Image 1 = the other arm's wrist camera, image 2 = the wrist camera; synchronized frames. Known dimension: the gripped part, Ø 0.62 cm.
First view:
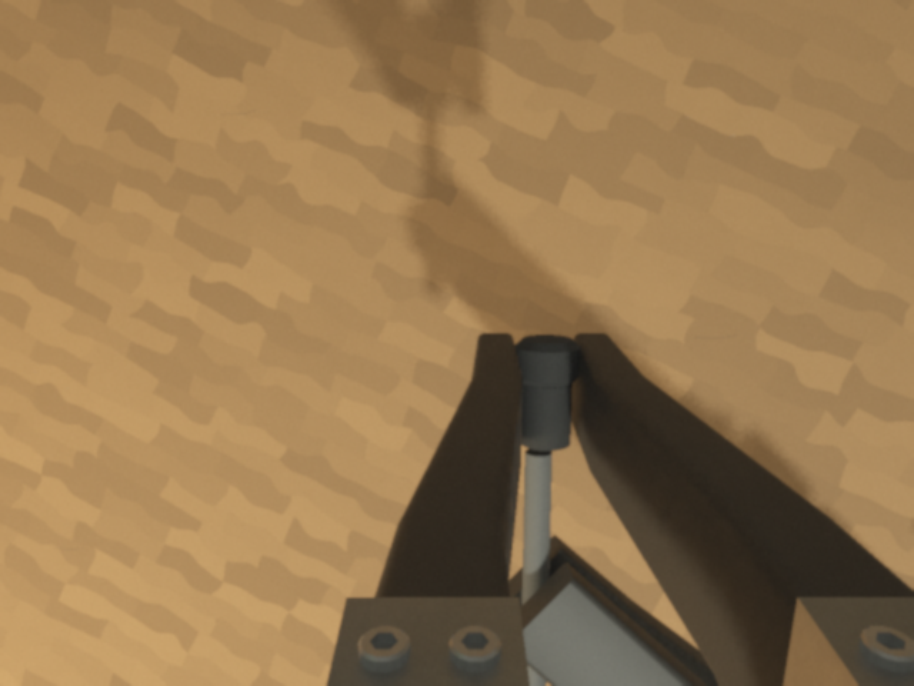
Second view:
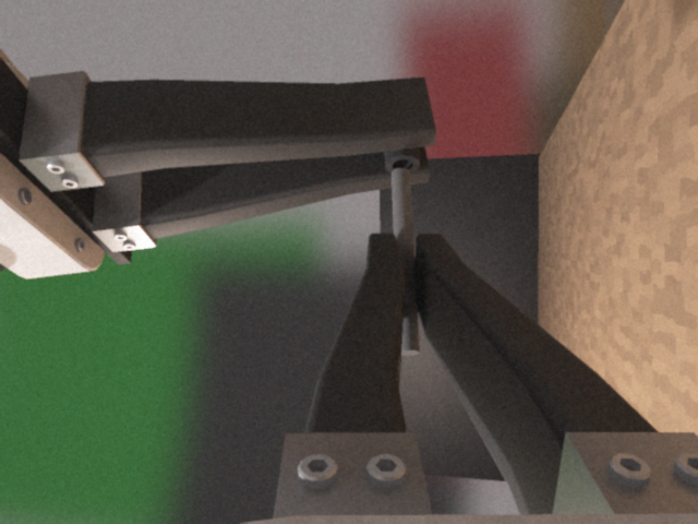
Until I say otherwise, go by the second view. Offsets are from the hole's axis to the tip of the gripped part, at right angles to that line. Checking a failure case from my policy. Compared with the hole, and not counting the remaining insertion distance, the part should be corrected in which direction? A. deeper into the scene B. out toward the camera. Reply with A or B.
B
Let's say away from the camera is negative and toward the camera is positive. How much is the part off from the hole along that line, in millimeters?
-1.5 mm
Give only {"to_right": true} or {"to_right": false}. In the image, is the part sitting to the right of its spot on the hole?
{"to_right": false}
